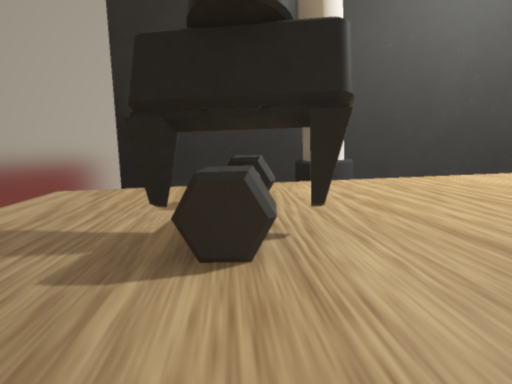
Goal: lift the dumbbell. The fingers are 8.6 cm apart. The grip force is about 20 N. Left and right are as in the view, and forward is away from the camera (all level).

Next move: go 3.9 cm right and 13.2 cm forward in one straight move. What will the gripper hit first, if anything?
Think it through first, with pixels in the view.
Path of the gripper's tip: (235, 205) to (284, 179)
Height above the table: 1.5 cm to 1.5 cm
After 8.4 cm, a finger hits the dumbbell at (219, 181).
Answer: The dumbbell
